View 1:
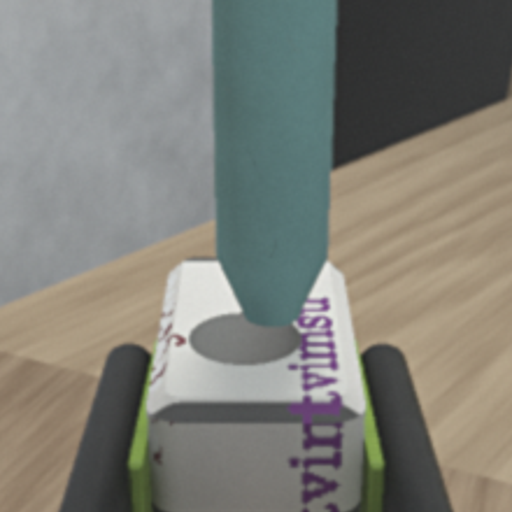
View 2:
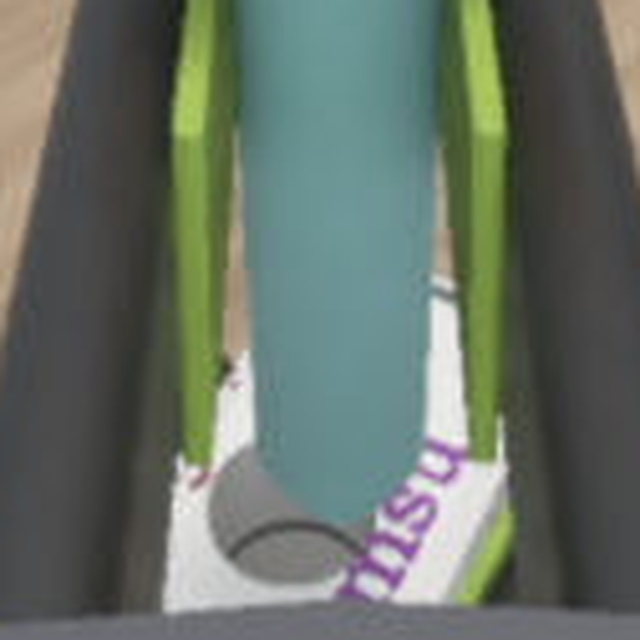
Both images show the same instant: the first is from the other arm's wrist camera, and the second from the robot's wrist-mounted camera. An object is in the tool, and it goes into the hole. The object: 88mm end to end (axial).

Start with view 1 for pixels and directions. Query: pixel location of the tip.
(271, 314)

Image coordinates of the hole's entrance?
(245, 337)

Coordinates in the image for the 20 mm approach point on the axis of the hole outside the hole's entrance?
(244, 178)

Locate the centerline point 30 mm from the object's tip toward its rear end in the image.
(273, 67)

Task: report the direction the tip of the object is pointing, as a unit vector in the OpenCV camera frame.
[0.00, 0.90, 0.44]

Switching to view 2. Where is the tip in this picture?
(341, 486)

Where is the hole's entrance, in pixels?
(291, 507)

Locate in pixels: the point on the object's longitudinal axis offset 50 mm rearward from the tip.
(338, 79)

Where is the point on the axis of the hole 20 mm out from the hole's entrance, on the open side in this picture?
(286, 365)

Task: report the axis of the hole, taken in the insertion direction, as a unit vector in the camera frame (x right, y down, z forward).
[0.00, 0.73, 0.68]

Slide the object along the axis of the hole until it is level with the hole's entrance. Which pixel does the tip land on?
(341, 498)

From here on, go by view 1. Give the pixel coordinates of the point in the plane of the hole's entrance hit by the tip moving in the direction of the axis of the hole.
(271, 328)

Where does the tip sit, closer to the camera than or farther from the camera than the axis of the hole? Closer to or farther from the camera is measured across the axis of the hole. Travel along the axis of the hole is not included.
farther

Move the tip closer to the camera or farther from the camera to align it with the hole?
closer

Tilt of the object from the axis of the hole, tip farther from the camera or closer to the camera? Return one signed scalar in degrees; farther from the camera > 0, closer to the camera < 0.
0

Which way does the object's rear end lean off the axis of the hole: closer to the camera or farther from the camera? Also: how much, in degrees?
0°

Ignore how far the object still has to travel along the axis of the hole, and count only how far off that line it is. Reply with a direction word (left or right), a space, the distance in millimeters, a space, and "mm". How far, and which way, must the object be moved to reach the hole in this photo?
left 3.2 mm

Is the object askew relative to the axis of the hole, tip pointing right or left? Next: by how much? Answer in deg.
0°

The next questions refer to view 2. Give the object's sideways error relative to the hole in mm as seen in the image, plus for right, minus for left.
+3.9 mm

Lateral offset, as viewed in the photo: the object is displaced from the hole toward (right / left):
Right
